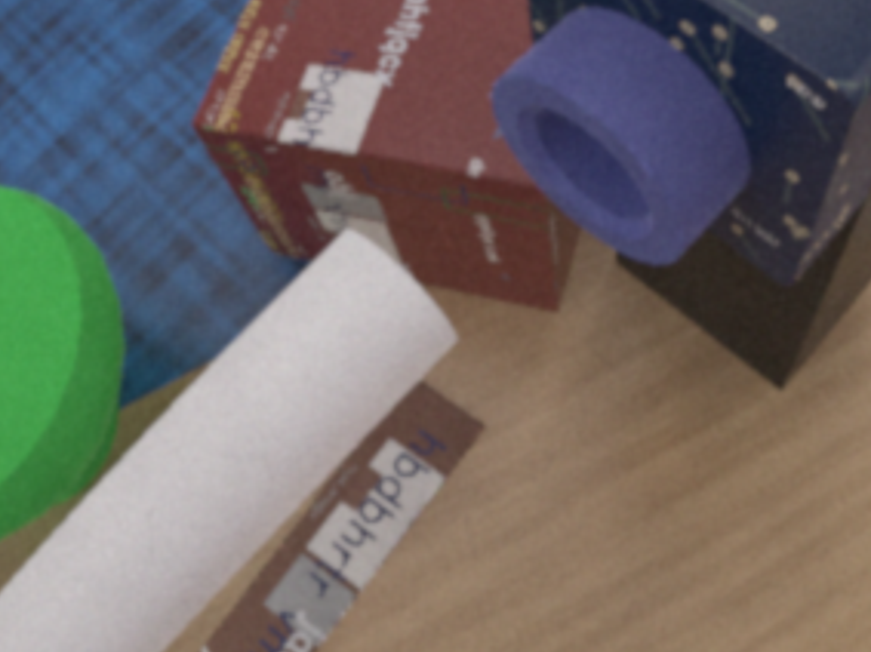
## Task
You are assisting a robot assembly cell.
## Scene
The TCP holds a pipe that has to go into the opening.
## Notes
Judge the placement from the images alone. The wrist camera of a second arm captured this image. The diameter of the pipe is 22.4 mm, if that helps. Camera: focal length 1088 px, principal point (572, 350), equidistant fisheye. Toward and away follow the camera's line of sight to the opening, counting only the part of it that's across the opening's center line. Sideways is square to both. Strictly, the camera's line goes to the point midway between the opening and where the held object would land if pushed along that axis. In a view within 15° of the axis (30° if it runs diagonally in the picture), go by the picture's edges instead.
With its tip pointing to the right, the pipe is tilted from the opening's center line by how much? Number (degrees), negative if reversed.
0.2
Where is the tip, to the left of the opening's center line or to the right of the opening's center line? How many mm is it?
left, 7.3 mm
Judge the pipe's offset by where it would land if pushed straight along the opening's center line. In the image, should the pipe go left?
No
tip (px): (400, 286)
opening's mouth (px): (582, 173)
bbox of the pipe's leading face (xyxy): [345, 229, 456, 341]
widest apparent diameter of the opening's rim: 152 px
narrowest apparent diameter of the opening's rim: 55 px
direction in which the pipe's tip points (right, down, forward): [0.67, -0.71, 0.22]
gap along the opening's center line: 31.3 mm
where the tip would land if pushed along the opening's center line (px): (546, 141)
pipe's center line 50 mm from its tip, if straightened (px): (156, 541)
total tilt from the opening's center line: 1.2°
